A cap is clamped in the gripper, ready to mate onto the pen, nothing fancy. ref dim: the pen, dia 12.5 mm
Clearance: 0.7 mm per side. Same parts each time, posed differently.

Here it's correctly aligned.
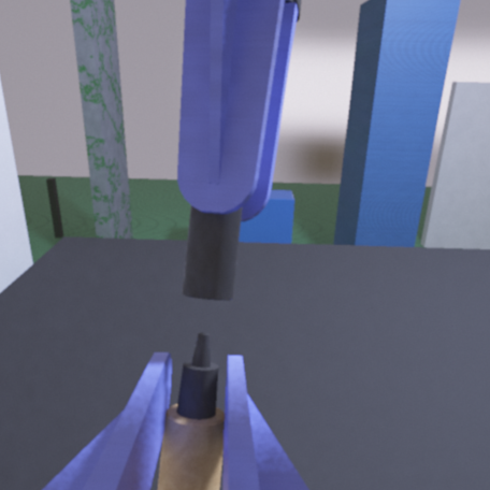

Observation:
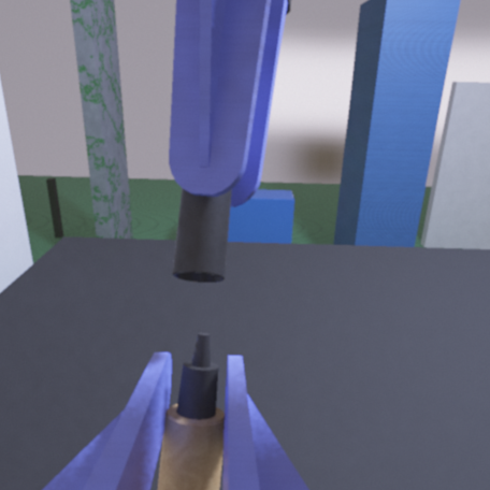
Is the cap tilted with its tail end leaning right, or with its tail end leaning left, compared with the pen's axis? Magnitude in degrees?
0 degrees
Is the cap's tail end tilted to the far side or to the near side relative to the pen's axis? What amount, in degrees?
15 degrees to the far side
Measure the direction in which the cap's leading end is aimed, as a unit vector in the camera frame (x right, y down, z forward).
[-0.07, 0.96, -0.27]
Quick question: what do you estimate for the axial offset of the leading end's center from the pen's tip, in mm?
18

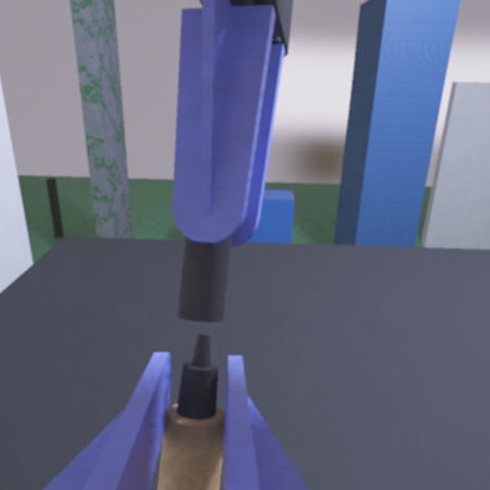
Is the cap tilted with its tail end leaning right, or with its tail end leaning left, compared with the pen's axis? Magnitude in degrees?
0 degrees
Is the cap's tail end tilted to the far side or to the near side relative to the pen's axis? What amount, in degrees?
0 degrees
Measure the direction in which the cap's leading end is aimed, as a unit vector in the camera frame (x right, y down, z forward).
[-0.10, 0.99, -0.03]
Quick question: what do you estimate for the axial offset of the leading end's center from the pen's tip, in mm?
3

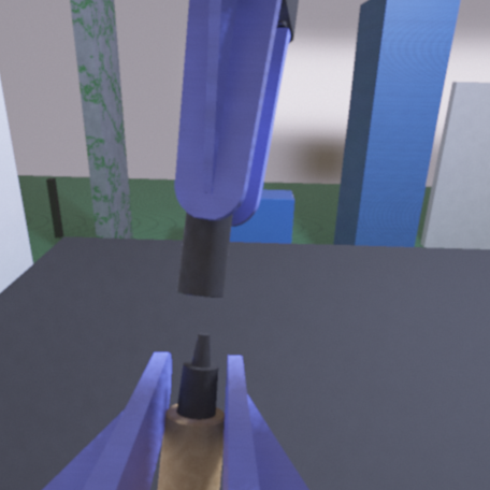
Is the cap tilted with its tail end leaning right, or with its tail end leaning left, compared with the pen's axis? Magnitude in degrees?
1 degree right
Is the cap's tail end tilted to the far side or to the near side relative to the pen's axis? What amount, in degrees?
2 degrees to the far side
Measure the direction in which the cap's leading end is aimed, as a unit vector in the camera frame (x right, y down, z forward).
[-0.11, 0.99, -0.06]
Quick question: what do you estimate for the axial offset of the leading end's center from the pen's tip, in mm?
11

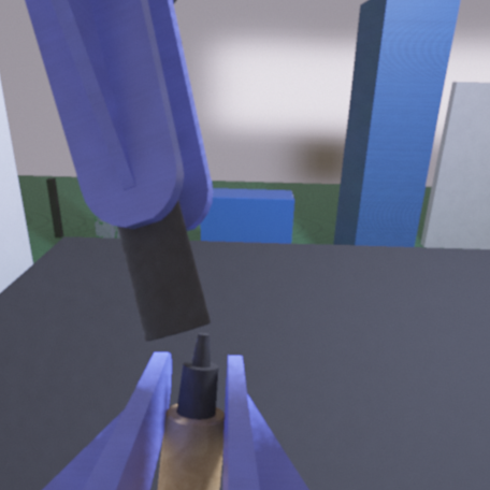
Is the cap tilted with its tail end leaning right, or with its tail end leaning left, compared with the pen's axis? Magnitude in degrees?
20 degrees left
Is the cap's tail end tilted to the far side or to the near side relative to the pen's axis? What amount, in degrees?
7 degrees to the far side
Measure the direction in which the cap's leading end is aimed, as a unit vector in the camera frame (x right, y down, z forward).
[0.26, 0.96, -0.10]
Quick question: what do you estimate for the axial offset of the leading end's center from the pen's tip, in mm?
6
